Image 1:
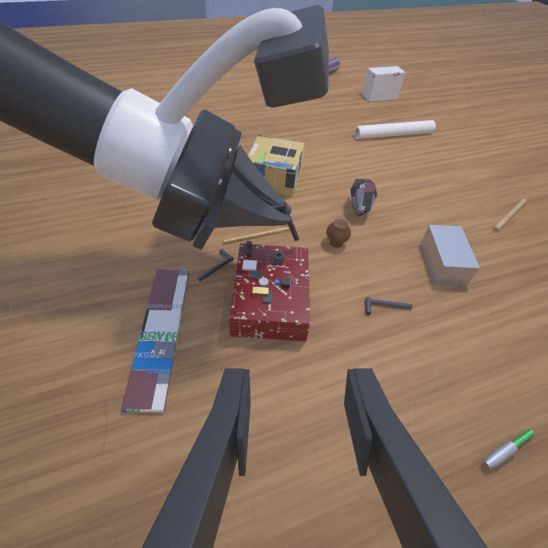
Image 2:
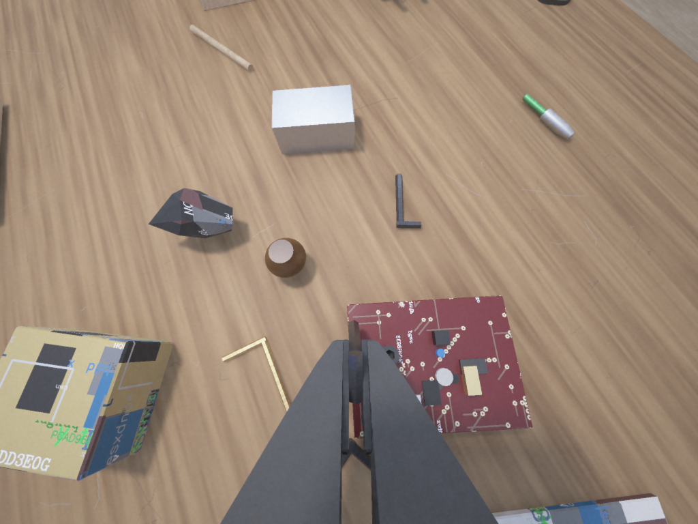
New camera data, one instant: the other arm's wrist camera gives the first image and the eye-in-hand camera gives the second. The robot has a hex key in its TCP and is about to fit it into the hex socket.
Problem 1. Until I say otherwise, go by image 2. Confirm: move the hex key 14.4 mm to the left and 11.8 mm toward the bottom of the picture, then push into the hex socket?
Not yet. That move goes the wrong way. Swing the hex key's tail end 21.9° toward the top of the picture, pivoting on its tip. Roll it 3.5° anticlockwise, as seen from its tail end. Shift the hex key 14.4 mm to the right and 11.8 mm toward the bottom of the picture. Then push it straight in.

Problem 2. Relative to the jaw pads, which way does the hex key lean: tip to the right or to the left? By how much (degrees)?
0.0°
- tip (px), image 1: (296, 239)
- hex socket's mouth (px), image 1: (278, 254)
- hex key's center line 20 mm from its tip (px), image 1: (288, 219)
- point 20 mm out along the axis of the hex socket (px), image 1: (280, 234)
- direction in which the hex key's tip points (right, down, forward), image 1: [0.32, 0.64, 0.70]
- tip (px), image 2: (353, 324)
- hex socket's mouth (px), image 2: (389, 355)
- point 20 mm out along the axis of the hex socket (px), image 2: (396, 357)
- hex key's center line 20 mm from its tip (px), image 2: (354, 343)
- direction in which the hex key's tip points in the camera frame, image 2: [0.00, -0.08, 1.00]
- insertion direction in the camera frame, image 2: [0.02, 0.30, 0.95]
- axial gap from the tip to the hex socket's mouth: 3.8 mm
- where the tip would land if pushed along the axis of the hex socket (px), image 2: (353, 325)
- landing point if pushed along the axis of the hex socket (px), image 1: (296, 243)
